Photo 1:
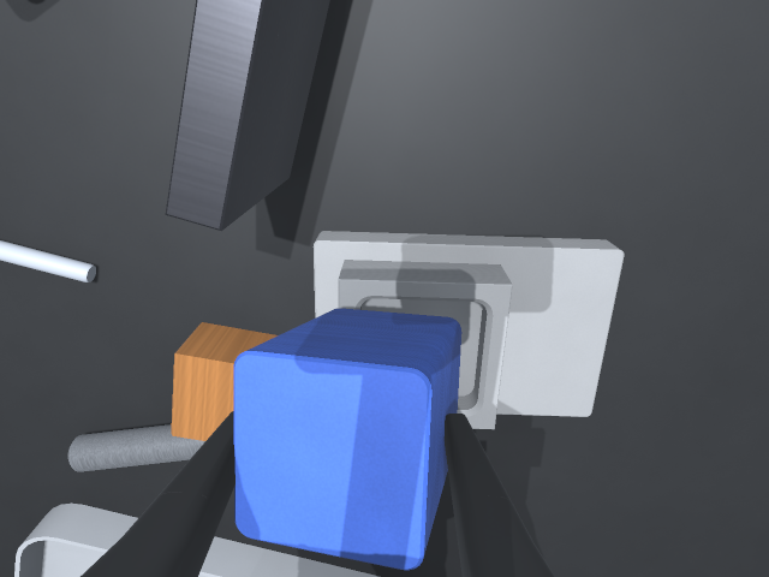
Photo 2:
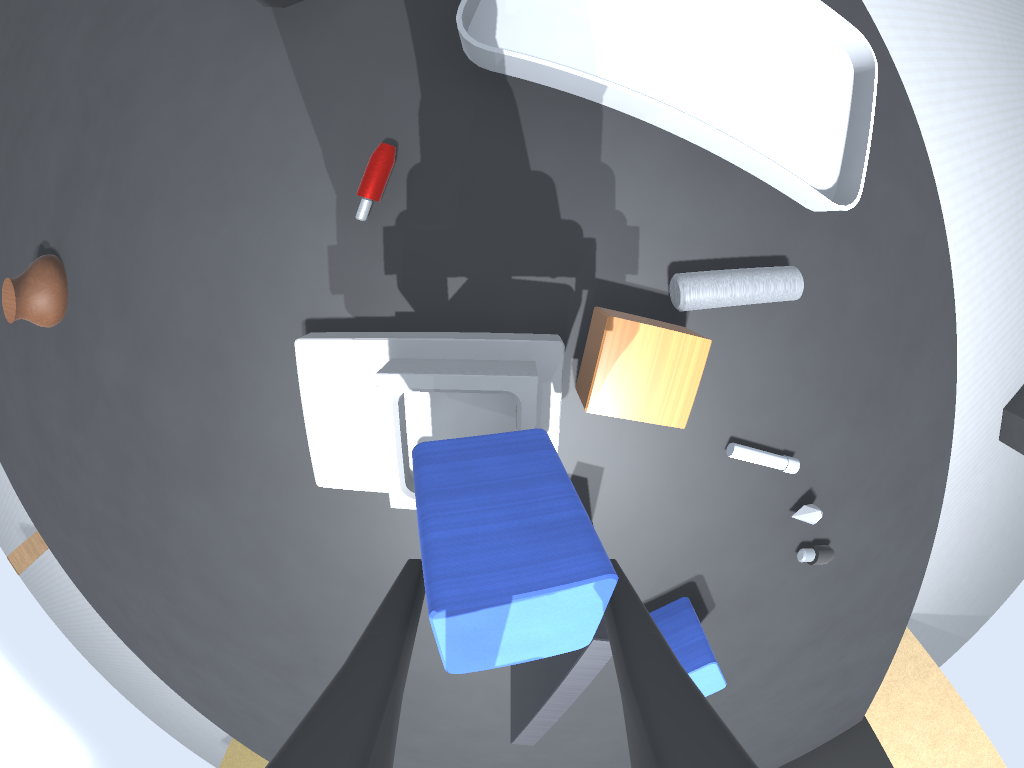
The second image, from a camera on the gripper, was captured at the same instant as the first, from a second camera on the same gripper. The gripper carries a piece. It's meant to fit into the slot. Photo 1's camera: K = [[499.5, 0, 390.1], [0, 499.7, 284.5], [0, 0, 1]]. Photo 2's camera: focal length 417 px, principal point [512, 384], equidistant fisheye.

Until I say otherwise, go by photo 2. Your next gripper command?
Tilt the piece's rear end 16° left and 11° to the near side, pivoting on its leading end. Shift the piece 12.6 mm left and 1.3 mm to the near side. Then slide it straight in.
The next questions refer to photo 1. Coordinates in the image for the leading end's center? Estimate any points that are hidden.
[390, 379]
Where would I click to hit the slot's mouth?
[421, 359]
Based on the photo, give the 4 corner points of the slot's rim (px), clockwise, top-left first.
[359, 300], [489, 304], [477, 413], [358, 409]
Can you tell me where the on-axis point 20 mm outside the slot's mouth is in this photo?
[423, 386]
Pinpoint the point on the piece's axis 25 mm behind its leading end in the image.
[371, 403]
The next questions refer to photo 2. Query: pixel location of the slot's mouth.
[457, 449]
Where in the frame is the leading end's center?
[482, 483]
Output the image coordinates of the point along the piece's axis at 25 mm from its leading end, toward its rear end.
[495, 533]
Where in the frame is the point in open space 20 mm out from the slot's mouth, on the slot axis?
[450, 472]
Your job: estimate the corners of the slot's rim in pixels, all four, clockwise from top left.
[396, 392], [517, 395], [514, 499], [405, 495]
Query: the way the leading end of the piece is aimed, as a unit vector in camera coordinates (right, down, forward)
[-0.23, -0.51, 0.83]
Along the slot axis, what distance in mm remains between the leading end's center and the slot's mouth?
21.6 mm
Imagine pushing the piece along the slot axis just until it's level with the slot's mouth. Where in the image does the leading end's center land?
[485, 457]
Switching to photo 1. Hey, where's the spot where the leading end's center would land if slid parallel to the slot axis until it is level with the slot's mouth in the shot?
[391, 350]
